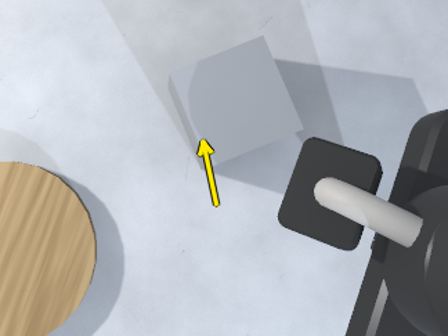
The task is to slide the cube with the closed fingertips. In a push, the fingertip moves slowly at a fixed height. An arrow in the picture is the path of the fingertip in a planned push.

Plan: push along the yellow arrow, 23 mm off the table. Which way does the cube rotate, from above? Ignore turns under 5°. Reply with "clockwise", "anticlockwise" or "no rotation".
clockwise
